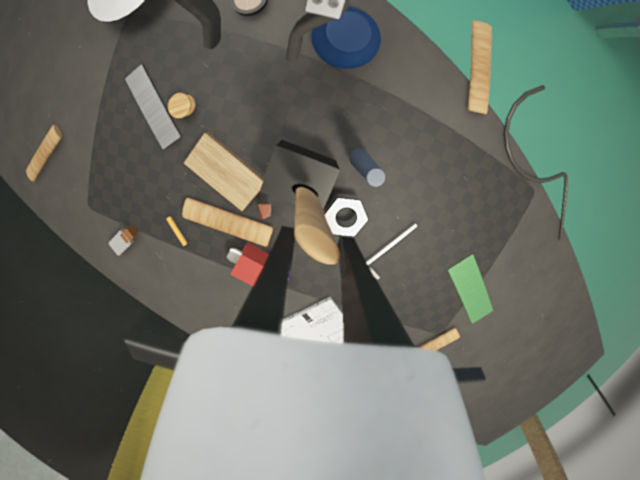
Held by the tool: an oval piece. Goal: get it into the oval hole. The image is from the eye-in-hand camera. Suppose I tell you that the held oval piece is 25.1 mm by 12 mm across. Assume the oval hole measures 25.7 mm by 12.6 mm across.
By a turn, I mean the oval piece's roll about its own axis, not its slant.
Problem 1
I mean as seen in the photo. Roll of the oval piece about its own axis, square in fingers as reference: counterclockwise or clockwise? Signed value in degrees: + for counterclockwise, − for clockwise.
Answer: -32
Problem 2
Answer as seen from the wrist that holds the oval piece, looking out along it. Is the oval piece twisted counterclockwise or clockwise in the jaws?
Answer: clockwise
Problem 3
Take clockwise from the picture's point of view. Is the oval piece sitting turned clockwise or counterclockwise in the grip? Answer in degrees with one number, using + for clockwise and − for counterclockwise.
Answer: 32
